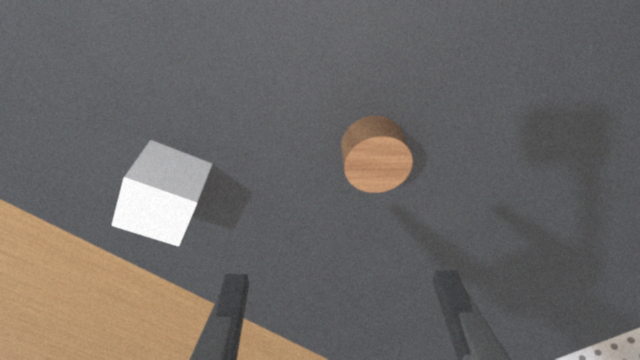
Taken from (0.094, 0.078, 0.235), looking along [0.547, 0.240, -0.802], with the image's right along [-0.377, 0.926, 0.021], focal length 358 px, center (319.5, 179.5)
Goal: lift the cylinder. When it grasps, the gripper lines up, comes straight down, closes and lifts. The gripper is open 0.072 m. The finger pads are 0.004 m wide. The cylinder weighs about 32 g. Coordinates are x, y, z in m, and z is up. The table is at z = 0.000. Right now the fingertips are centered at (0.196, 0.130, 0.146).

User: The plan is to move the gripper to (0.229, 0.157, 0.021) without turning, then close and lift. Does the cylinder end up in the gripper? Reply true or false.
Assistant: false

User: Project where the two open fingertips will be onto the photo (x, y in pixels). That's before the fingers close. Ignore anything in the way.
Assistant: (295, 174) and (393, 172)
